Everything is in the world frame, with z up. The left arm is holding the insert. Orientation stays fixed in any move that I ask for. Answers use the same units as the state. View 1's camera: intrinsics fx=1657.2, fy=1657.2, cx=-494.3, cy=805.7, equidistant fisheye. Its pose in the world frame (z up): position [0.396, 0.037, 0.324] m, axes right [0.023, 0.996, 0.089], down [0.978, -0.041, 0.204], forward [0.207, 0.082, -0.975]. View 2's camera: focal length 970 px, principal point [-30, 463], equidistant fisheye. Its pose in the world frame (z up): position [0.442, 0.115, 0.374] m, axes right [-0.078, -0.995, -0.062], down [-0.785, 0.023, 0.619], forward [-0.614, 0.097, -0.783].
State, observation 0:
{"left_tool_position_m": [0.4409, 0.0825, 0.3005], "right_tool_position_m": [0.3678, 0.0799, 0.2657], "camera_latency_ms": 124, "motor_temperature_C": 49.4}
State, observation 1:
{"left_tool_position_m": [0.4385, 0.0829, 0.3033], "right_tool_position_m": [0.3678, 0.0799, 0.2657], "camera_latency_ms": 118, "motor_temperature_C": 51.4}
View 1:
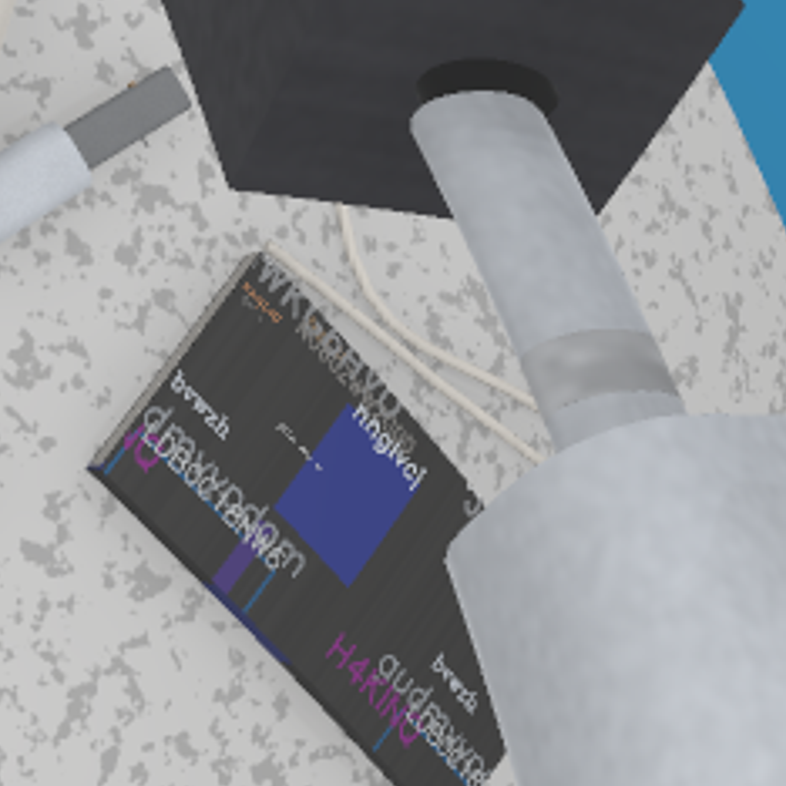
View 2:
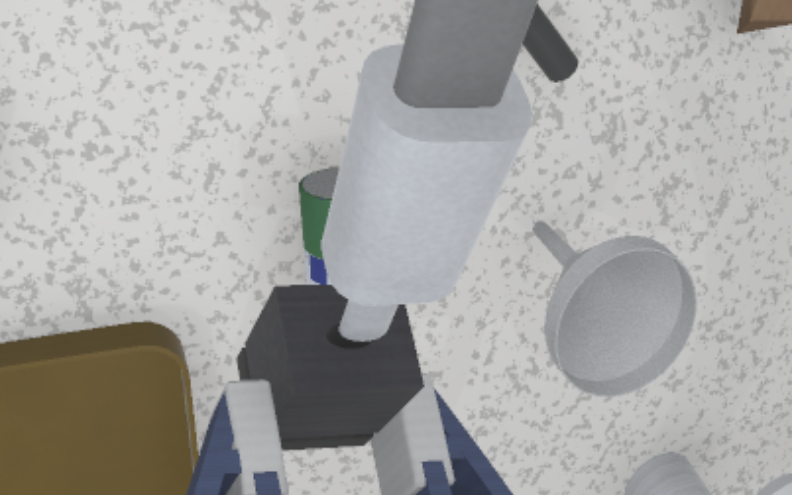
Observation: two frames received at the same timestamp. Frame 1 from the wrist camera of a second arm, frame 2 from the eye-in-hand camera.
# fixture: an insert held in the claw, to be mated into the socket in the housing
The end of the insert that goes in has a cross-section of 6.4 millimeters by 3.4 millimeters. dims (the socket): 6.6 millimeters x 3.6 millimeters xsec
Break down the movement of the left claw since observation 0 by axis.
[-0.0024, 0.0004, 0.0028]

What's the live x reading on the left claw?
0.4385 m

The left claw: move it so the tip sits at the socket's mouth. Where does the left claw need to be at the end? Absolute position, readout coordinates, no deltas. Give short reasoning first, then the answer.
Now at [0.4385, 0.0829, 0.3033]
Move by [-0.0013, 0.0013, -0.0007]
x: 0.4385 - 0.0013 = 0.4372
y: 0.0829 + 0.0013 = 0.0842
z: 0.3033 - 0.0007 = 0.3026
So: [0.4372, 0.0842, 0.3026]

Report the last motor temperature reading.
51.4 C
